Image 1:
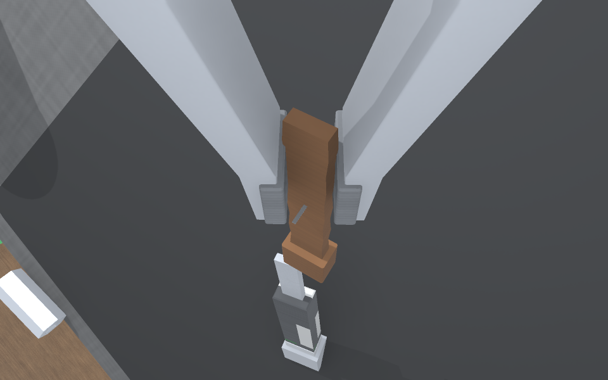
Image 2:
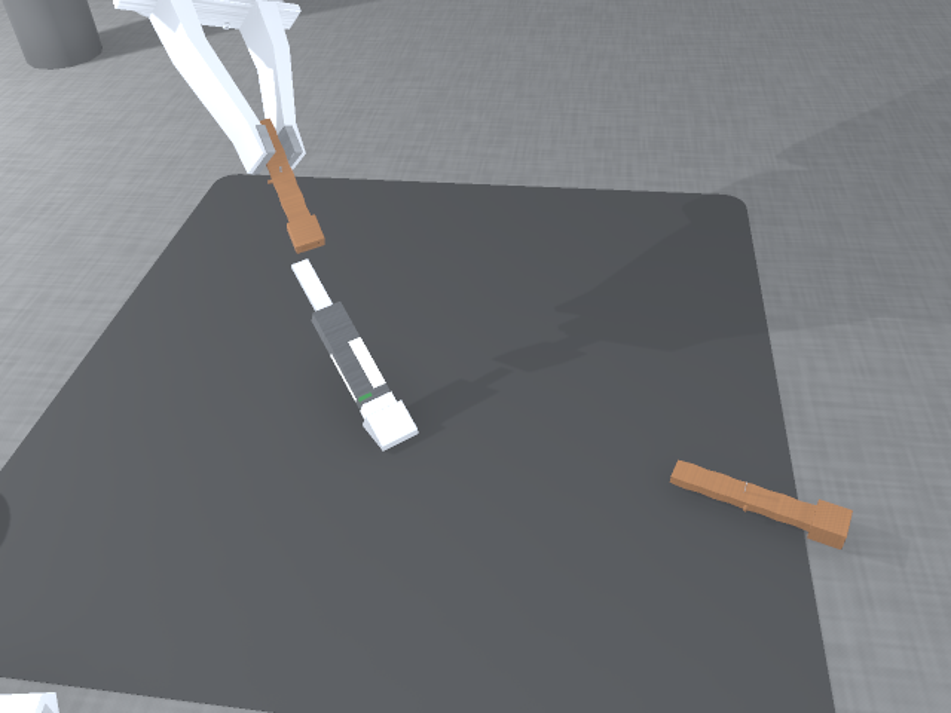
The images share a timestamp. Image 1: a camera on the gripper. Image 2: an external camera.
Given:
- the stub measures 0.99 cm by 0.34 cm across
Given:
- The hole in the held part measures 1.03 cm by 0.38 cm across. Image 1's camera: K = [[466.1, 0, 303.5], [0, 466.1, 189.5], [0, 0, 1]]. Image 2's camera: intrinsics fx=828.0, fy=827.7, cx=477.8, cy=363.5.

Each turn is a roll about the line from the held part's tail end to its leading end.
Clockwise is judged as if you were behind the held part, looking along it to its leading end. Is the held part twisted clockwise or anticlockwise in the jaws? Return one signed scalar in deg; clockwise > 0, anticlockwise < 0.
30
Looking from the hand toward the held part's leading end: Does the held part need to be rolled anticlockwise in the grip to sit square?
Yes
